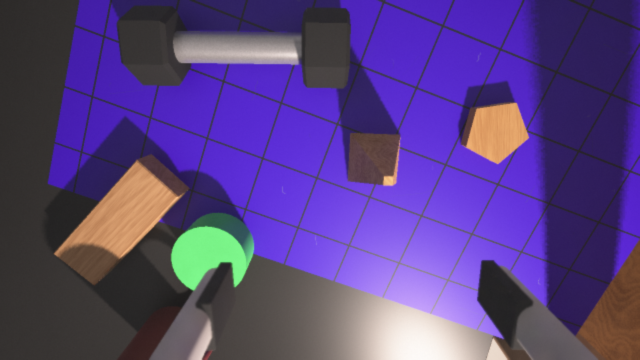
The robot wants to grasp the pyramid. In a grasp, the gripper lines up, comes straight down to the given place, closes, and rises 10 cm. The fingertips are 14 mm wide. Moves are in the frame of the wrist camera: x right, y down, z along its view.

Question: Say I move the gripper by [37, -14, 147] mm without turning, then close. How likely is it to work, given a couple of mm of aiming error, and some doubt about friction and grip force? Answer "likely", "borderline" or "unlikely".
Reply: unlikely
